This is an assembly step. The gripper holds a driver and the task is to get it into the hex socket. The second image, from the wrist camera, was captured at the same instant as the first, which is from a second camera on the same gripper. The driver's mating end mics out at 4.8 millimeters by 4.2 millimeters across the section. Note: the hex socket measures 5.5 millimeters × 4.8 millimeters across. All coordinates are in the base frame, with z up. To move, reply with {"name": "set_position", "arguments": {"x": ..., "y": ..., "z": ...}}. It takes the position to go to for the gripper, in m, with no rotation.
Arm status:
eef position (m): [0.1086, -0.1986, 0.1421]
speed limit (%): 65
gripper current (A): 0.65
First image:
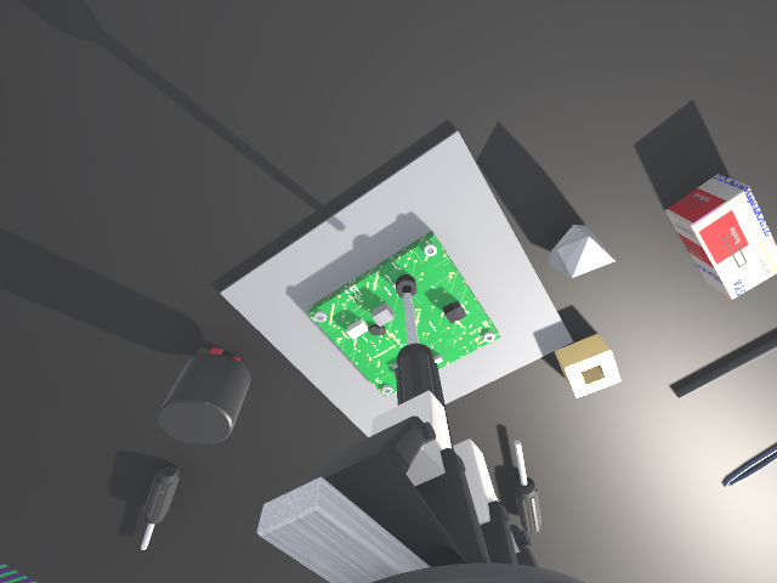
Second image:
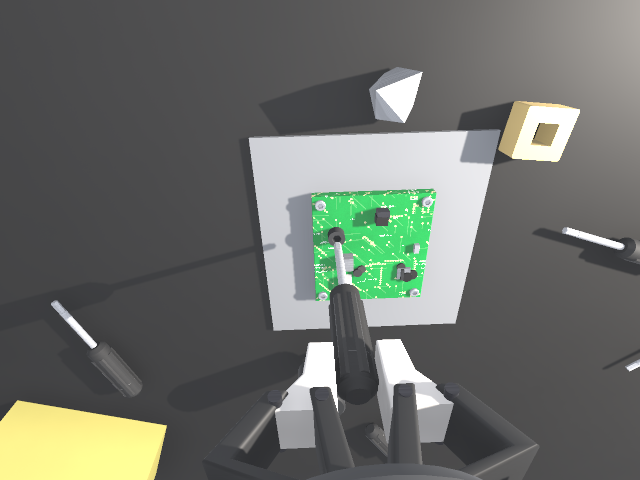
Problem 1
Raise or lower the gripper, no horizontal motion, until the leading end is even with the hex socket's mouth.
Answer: {"name": "set_position", "arguments": {"x": 0.1086, "y": -0.1986, "z": 0.1354}}
